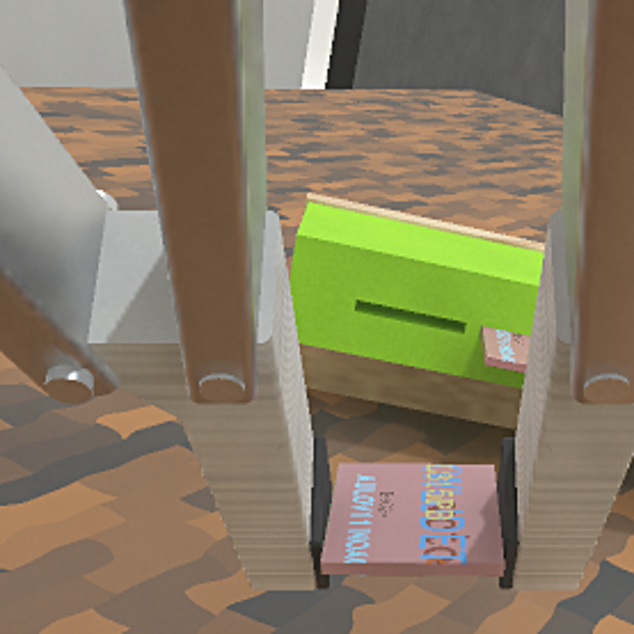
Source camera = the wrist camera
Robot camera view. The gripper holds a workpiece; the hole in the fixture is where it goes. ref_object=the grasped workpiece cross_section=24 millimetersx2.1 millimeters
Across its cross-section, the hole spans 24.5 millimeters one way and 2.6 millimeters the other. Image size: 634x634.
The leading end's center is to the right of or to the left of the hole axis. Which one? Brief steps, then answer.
Leading end at (416, 469), hole at (410, 317)
Gap along the axis ≈ 82.4 mm
Pushed straight in, it lands at (415, 314)
Its miss has a component of 5.0 px to the right
Scale that way ≈ 4.6 px/mm
Offset = 5.0 / 4.6 = 1.1 mm
Answer: right

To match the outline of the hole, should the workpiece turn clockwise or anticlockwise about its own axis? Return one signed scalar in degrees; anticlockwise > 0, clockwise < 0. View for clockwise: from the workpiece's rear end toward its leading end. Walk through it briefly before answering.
Across its leading end, its midline runs from (339, 469) to (493, 470)
Matched to the hole, that would run from (340, 454) to (491, 484)
So it's rolled about 12° anticlockwise
Answer: -12

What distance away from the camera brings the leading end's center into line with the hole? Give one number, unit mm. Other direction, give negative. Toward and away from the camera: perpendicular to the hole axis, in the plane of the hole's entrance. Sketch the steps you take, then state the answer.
Leading end at (416, 469), hole at (410, 317)
Gap along the axis ≈ 82.4 mm
Pushed straight in, it lands at (415, 314)
Its miss has a component of 2.9 px nearer to the camera
Scale that way ≈ 4.51 px/mm
Offset = 2.9 / 4.51 = 0.6 mm
Answer: 0.6

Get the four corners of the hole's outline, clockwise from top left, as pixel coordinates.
(356, 299), (467, 322), (464, 334), (354, 311)

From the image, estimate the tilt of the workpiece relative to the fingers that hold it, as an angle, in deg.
54 degrees

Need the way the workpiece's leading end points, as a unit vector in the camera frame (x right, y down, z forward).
[0.02, -0.48, 0.88]

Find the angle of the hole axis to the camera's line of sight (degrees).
17 degrees
